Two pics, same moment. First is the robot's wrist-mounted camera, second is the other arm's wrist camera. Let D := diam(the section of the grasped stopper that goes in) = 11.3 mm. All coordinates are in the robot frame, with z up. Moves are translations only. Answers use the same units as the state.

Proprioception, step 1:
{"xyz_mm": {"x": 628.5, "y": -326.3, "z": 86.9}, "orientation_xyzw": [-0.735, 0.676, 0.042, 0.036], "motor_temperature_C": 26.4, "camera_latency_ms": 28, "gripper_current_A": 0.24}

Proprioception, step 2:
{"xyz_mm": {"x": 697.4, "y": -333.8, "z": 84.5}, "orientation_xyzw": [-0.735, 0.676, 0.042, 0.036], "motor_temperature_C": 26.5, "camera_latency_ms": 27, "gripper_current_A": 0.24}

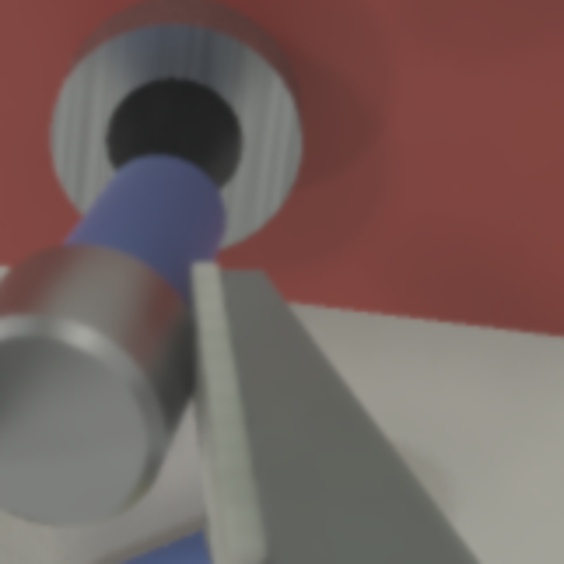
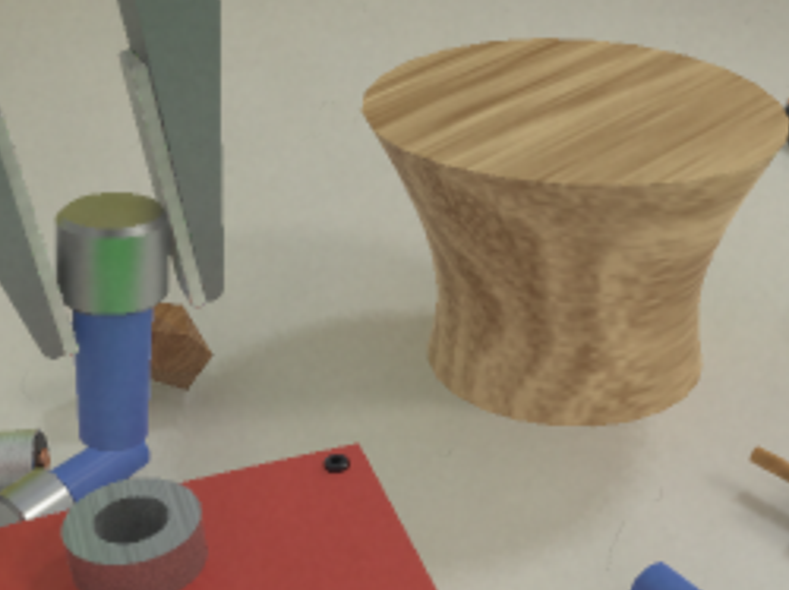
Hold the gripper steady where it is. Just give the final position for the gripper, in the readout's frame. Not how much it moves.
{"x": 697.4, "y": -333.8, "z": 84.5}

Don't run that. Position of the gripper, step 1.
{"x": 628.5, "y": -326.3, "z": 86.9}
